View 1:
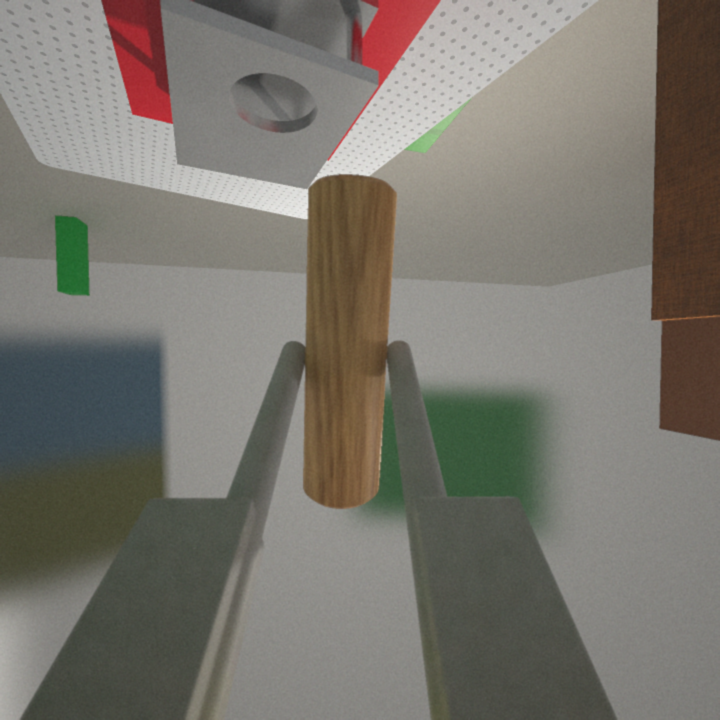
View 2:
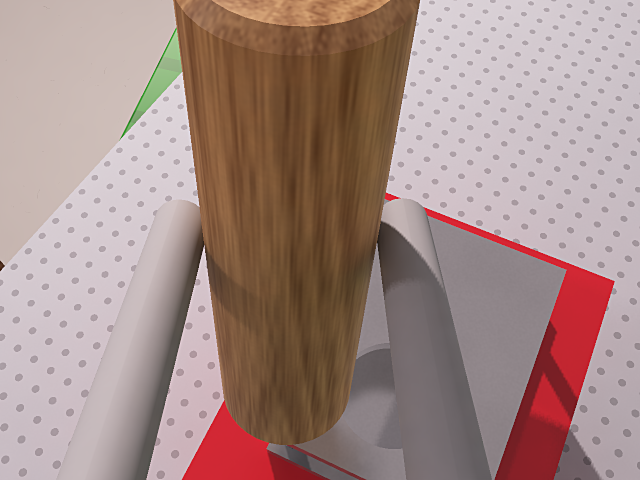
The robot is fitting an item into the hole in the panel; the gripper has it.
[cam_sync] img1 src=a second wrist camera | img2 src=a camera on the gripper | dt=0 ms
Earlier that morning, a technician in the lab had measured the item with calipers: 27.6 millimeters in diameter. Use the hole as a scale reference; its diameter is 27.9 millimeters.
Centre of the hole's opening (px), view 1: (274, 106)
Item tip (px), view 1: (353, 186)
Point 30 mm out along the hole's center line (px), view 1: (275, 199)
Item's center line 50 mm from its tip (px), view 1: (346, 345)
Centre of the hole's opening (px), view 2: (392, 394)
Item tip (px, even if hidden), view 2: (286, 387)
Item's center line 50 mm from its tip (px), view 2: (290, 252)
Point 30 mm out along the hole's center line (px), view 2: (402, 355)
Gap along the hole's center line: 29.2 mm
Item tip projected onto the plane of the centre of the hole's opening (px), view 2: (291, 421)
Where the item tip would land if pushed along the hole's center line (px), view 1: (352, 90)
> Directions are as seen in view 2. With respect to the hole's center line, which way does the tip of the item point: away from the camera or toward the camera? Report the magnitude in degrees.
Toward, 10°
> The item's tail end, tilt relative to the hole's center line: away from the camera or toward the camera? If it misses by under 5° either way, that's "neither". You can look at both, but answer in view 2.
Away
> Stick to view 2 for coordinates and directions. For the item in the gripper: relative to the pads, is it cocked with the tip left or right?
Left
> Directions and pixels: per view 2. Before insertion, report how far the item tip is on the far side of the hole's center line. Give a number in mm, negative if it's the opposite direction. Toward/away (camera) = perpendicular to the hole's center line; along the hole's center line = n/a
-9.4
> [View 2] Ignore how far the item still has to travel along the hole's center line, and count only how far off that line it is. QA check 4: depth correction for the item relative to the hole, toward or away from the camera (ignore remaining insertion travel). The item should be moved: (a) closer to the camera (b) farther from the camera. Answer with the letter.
b
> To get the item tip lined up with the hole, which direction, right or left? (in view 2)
Right
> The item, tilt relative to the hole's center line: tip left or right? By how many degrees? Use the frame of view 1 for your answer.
Right, 2°
